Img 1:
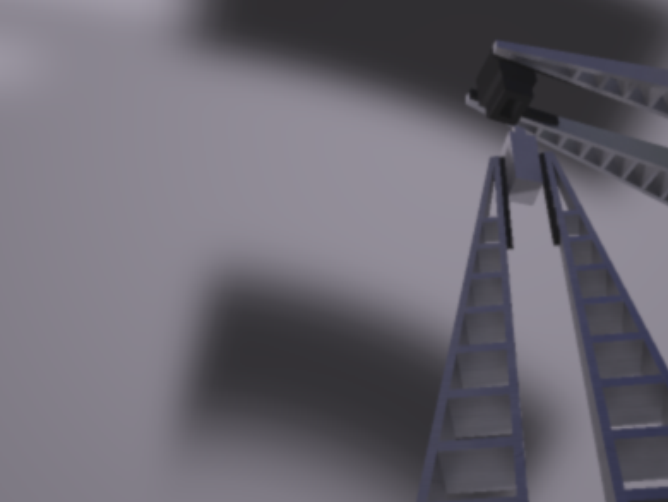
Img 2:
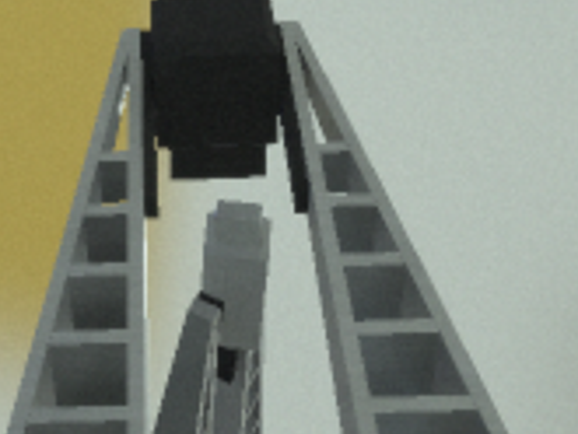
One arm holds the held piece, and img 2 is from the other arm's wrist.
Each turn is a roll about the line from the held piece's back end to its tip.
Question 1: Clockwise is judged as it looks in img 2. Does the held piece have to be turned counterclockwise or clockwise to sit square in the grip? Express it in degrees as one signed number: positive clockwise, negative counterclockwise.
21
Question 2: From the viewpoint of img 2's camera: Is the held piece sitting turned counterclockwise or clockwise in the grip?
counterclockwise
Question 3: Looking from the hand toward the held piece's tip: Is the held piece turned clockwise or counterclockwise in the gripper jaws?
clockwise
